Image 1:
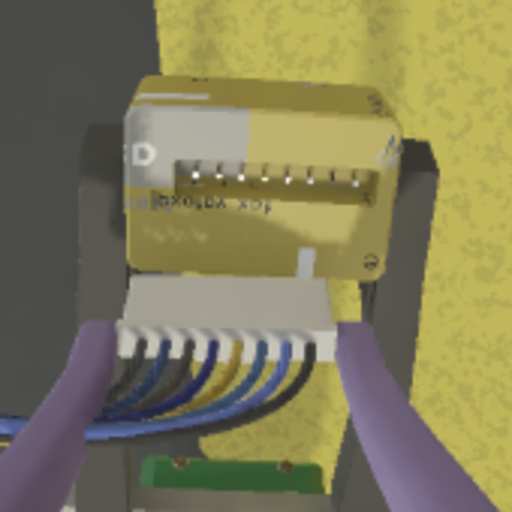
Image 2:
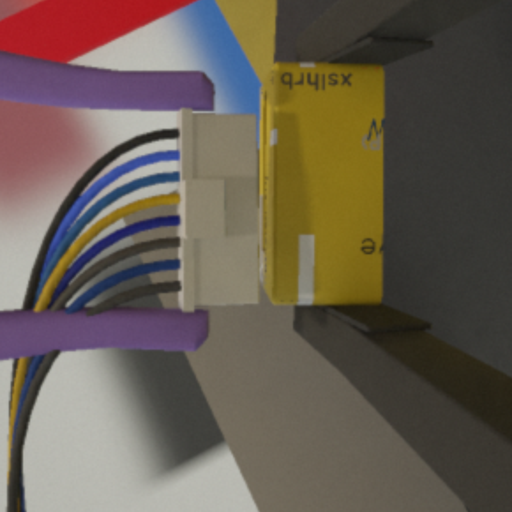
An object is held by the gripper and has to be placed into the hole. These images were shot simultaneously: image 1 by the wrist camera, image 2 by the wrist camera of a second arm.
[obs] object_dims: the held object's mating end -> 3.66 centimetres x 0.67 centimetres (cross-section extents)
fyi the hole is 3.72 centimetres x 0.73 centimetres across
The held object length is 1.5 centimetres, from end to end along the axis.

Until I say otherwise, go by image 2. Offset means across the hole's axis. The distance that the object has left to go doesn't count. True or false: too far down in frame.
True
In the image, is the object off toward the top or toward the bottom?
Bottom
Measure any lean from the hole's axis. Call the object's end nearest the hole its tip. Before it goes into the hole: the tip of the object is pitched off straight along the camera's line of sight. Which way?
Away from the lens
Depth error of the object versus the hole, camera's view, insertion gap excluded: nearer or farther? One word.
nearer
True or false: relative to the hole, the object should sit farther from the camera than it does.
True
